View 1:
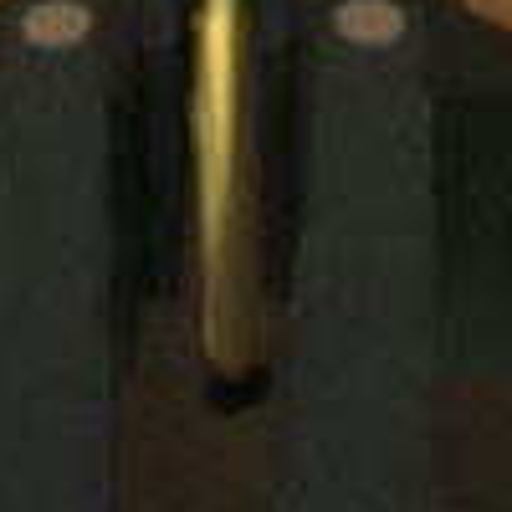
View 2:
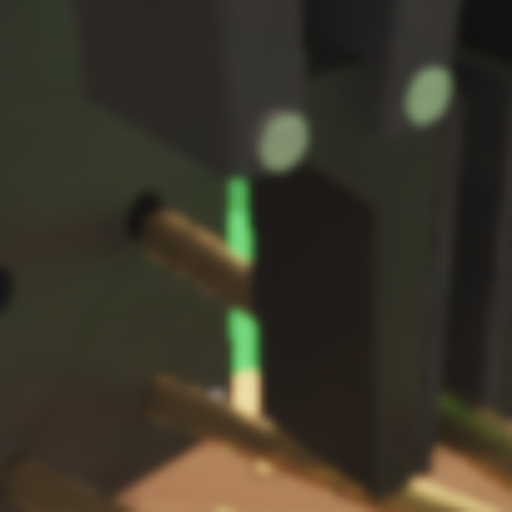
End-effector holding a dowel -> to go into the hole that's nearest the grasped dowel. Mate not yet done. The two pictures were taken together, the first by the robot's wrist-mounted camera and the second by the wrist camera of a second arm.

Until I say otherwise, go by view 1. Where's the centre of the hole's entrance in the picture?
(237, 383)
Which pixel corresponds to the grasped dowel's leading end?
(236, 370)
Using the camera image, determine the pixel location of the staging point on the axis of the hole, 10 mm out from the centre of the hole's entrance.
(209, 297)
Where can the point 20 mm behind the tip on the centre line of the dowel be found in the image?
(233, 184)
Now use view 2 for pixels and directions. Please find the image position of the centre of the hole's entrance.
(145, 216)
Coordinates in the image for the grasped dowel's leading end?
(147, 225)
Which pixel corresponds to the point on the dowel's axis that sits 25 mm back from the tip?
(263, 300)
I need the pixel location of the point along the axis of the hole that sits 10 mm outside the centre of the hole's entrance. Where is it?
(203, 235)
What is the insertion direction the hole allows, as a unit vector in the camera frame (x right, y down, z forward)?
[-0.69, -0.39, 0.61]
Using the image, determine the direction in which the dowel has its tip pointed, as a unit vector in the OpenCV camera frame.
[-0.50, -0.52, 0.69]
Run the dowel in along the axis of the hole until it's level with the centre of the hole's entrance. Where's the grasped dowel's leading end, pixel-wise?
(145, 224)
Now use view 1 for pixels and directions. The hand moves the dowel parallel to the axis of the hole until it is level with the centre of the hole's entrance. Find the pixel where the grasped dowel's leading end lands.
(237, 373)
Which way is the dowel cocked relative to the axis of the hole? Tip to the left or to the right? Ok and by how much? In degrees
14 degrees left
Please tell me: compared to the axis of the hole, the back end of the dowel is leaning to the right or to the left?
Right
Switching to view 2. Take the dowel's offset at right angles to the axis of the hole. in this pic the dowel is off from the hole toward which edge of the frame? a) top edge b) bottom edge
b
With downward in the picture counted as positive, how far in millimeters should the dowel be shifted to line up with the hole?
-1.0 mm
